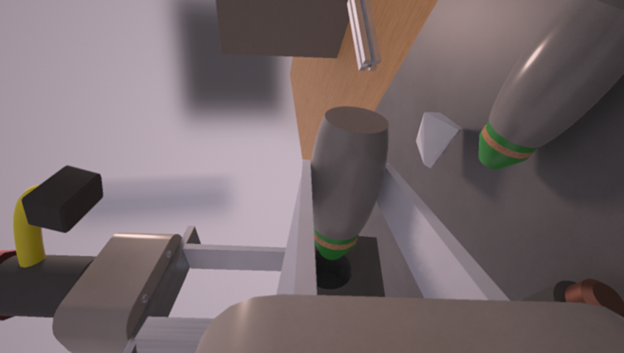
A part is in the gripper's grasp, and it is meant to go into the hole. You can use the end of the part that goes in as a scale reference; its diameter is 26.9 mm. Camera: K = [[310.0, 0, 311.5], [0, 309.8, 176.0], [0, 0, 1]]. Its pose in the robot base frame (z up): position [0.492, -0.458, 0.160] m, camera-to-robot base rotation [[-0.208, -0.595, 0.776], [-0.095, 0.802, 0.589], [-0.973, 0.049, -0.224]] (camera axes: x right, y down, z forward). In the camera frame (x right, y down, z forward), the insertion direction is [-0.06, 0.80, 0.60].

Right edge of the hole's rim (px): (352, 272)
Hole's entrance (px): (328, 268)

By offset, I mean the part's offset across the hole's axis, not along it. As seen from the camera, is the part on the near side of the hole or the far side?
far

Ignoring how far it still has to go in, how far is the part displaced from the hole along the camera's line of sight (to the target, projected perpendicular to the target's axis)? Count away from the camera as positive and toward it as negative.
+8.3 mm
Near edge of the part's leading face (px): (329, 259)

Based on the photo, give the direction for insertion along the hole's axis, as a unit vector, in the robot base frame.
[0.00, 1.00, -0.04]

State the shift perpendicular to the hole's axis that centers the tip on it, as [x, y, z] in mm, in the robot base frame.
[-7.6, 0.1, 3.3]
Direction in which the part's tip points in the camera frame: [-0.10, 0.82, 0.56]
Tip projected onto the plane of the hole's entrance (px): (330, 257)
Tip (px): (331, 250)
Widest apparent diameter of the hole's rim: 48 px
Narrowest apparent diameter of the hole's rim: 40 px
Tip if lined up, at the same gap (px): (329, 261)

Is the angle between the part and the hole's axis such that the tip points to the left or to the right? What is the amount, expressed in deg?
2 degrees left

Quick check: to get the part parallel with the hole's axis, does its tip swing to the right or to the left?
Right
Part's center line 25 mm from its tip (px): (337, 220)

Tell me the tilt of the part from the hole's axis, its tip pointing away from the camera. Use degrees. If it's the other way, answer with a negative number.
-3

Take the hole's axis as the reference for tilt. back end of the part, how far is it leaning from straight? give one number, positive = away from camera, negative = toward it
+3°

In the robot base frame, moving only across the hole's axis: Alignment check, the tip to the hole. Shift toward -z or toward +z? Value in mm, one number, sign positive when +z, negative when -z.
3.3
